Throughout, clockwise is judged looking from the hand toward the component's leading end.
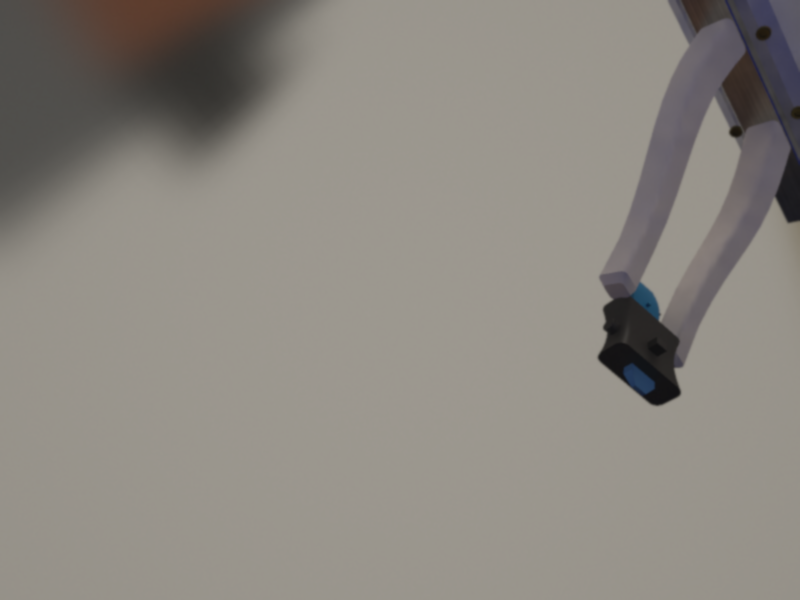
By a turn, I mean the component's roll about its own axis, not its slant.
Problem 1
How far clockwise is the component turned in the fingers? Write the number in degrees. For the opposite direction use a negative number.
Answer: 16
